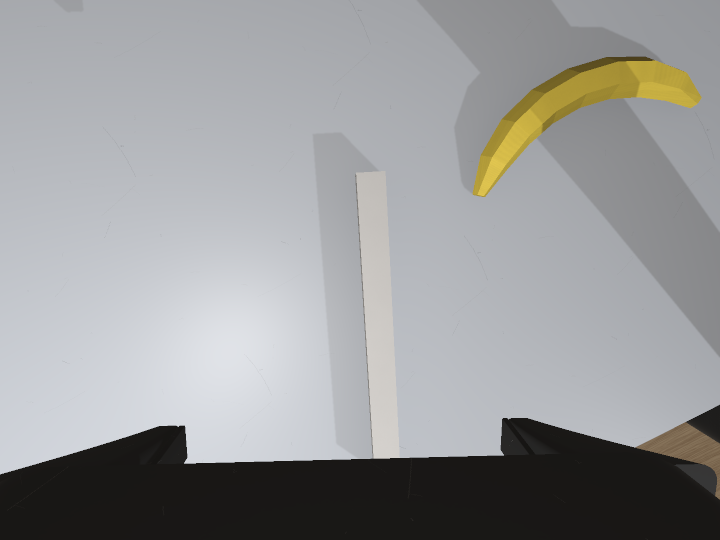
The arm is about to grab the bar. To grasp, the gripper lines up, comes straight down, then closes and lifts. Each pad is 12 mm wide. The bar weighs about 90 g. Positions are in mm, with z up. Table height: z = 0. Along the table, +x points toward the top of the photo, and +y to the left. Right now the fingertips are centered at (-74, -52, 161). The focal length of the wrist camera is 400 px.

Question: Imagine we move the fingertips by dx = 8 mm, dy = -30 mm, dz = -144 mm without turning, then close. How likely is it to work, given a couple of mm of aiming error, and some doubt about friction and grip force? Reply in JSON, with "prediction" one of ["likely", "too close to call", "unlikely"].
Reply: {"prediction": "likely"}

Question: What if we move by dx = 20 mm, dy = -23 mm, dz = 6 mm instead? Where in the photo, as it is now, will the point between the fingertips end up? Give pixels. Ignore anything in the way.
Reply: (418, 390)

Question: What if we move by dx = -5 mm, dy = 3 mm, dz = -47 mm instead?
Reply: (339, 390)

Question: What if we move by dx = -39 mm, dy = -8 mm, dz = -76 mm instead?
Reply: (361, 423)

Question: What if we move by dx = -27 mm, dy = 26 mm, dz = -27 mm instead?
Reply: (283, 461)
